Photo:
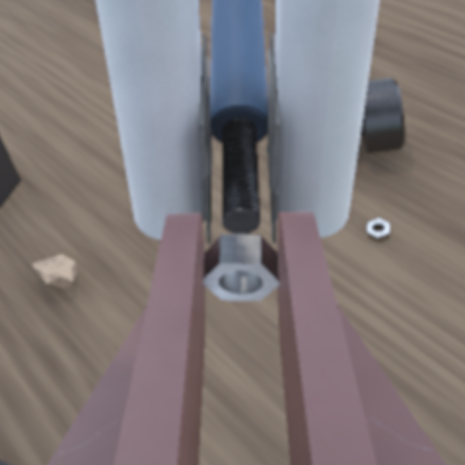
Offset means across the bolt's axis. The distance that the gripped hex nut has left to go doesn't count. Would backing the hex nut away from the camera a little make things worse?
Yes
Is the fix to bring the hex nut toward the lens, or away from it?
Toward the lens, 1.4 mm.
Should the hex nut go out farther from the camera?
No
